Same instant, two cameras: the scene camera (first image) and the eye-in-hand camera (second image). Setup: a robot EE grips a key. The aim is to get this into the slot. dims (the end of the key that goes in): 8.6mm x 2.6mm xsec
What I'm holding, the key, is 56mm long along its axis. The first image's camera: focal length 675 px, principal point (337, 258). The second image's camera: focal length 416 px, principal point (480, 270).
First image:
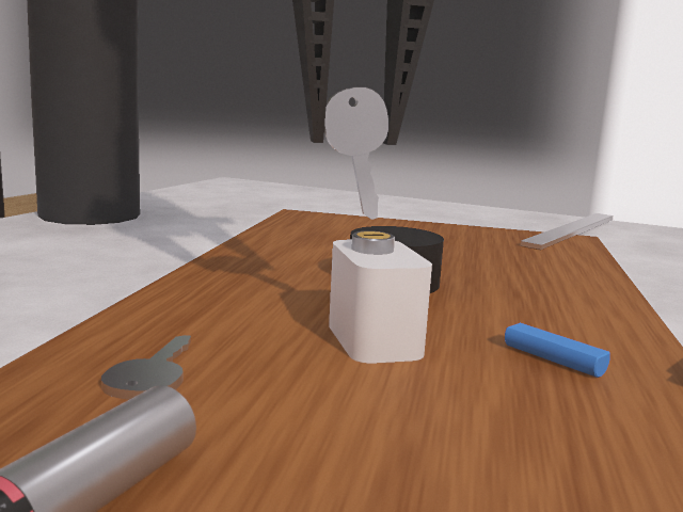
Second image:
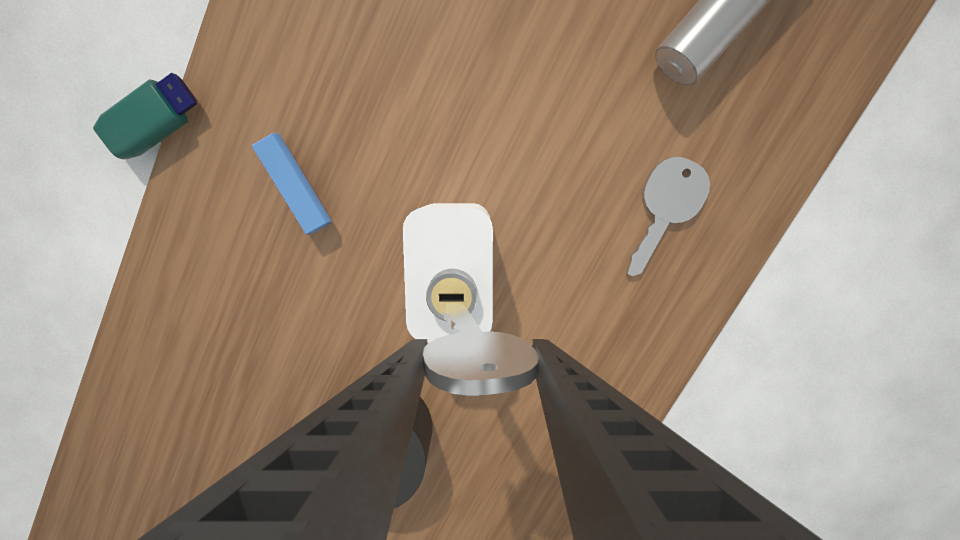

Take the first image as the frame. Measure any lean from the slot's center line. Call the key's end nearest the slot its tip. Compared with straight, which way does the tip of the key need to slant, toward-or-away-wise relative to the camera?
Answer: Toward the camera

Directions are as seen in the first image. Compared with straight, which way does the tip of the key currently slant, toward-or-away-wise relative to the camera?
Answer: Away from the camera

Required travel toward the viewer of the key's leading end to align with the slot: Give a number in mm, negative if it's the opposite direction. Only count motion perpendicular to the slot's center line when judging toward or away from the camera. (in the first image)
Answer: +1

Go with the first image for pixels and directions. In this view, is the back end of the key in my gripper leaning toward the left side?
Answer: Yes

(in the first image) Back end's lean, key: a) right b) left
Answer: b
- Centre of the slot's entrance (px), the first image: (373, 235)
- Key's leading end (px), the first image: (373, 218)
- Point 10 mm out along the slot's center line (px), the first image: (375, 212)
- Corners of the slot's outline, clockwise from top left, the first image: (362, 234), (382, 234), (384, 235), (364, 236)
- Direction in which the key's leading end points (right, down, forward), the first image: [0.19, 0.94, 0.27]
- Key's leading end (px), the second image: (450, 306)
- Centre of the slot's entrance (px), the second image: (451, 297)
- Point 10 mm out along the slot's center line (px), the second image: (449, 305)
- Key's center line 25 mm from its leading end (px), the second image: (465, 333)
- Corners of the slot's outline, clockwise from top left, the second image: (438, 293), (464, 293), (464, 301), (438, 301)
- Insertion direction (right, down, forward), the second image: [0.00, -0.20, 0.98]
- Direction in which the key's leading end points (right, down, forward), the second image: [-0.24, -0.22, 0.94]
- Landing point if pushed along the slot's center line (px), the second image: (451, 301)
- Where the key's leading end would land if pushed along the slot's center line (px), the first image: (372, 234)
